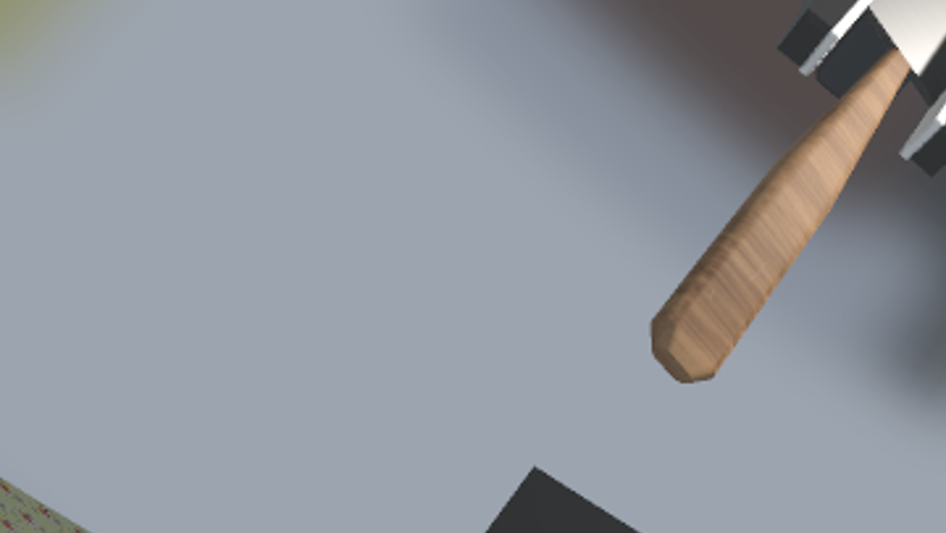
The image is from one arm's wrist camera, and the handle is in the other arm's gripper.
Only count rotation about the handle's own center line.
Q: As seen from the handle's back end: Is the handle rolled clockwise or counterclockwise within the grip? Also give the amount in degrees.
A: 18° counterclockwise

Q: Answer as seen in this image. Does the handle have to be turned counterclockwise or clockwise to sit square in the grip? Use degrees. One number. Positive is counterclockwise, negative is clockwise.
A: 18
